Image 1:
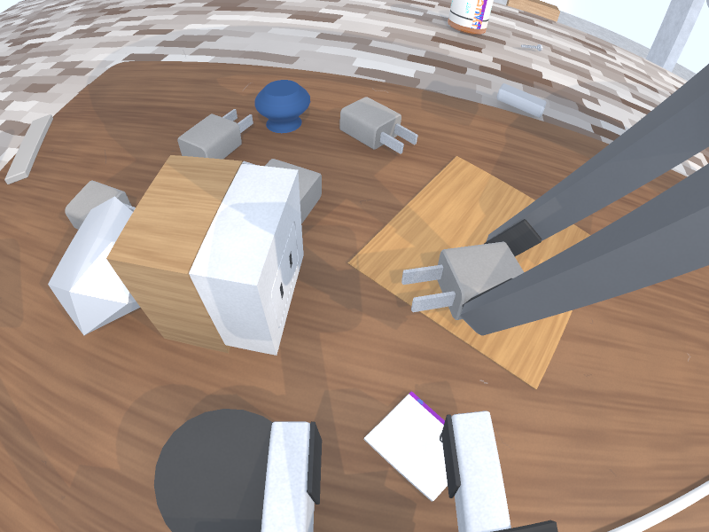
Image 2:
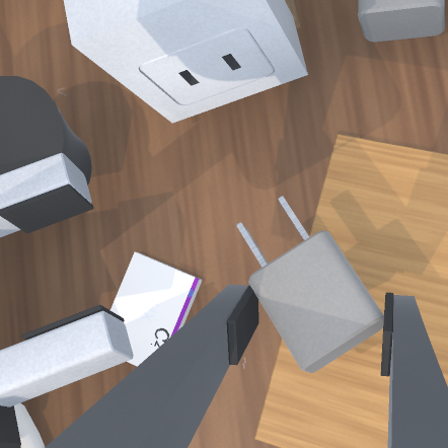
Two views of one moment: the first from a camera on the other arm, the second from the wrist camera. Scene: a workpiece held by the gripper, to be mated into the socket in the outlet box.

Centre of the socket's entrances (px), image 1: (286,275)
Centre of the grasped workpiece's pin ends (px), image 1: (407,291)
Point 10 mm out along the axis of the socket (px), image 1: (315,279)
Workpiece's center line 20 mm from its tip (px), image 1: (460,282)
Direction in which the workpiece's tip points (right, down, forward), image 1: [-0.98, 0.13, -0.14]
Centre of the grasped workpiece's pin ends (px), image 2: (261,213)
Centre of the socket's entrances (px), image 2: (210,70)
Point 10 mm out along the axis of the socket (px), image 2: (217,103)
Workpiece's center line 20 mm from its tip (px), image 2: (300,275)
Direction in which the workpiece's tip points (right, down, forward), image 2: [-0.53, -0.81, 0.24]
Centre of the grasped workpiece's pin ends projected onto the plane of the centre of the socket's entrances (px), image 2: (229,72)
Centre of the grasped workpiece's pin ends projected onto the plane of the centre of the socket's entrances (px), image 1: (289,272)

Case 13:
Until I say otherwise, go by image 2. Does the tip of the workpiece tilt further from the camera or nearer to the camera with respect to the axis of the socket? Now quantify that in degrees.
Further, 8°

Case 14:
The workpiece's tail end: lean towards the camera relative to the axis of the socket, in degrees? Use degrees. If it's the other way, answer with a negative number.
8

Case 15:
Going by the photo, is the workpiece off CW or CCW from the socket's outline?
It's off 8° CW.

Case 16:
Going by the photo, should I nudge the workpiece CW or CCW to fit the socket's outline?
Nudge it 8° CCW.

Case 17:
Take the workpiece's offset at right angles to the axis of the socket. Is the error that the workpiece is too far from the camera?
Yes

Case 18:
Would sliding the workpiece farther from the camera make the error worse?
Yes

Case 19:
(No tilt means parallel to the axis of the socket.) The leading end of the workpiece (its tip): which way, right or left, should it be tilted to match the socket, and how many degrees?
Right, 17°

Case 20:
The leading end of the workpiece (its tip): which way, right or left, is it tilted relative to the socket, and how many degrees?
Left, 17°

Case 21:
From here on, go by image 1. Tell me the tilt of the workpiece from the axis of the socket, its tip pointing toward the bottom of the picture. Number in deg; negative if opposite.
17

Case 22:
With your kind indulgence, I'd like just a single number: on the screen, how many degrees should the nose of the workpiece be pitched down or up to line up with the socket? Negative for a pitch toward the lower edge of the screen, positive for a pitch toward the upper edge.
+17°
